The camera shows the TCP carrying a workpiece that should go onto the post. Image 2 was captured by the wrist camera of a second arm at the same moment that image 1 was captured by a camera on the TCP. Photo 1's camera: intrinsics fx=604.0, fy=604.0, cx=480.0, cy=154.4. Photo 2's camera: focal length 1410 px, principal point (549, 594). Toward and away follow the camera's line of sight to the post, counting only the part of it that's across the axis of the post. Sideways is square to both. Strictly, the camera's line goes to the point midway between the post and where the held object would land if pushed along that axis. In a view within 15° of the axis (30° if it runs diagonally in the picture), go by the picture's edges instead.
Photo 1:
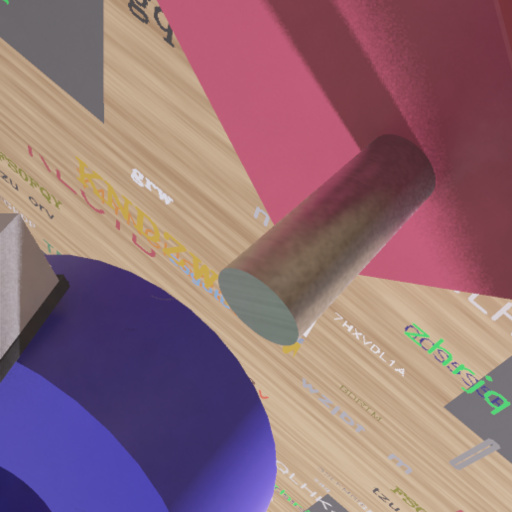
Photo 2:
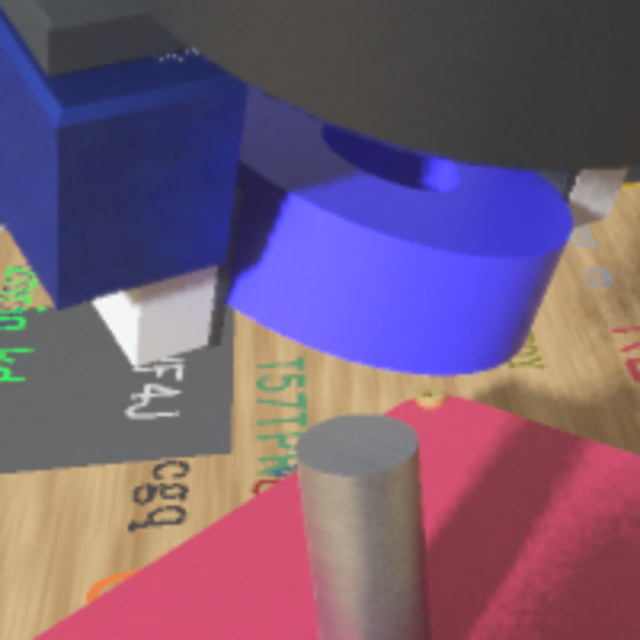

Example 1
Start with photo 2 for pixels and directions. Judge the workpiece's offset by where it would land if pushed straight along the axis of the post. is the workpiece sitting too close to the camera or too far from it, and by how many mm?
too far from the camera, 2.9 mm

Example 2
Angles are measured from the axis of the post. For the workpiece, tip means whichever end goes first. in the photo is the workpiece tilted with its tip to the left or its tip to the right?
left

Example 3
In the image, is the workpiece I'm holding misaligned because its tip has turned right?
No

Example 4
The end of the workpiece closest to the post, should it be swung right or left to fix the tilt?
It should be swung right.

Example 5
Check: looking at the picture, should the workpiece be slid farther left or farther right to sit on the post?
Farther left
